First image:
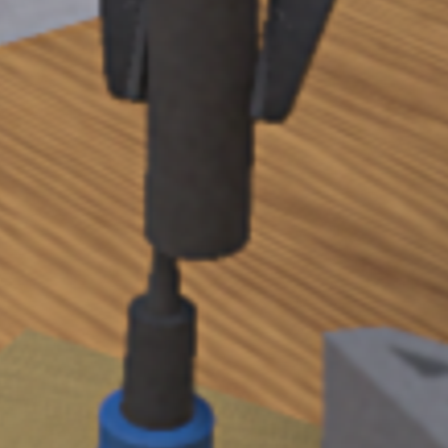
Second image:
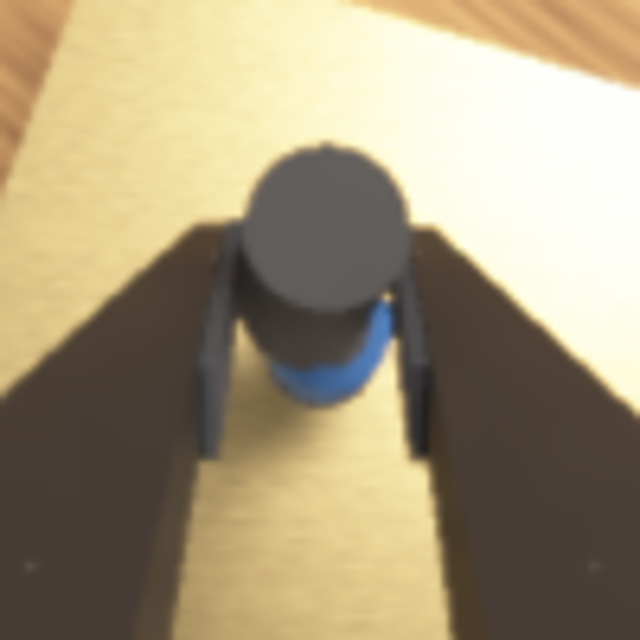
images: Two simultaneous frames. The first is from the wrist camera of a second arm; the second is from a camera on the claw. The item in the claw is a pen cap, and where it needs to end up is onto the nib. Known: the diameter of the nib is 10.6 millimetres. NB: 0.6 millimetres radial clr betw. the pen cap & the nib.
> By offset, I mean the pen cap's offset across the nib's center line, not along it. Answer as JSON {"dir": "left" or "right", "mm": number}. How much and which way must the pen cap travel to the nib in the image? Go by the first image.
{"dir": "left", "mm": 4}
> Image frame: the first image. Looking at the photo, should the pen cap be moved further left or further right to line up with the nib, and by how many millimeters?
Further left, 4 mm
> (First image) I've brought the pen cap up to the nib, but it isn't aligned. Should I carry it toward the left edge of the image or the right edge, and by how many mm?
The left edge, 4 mm
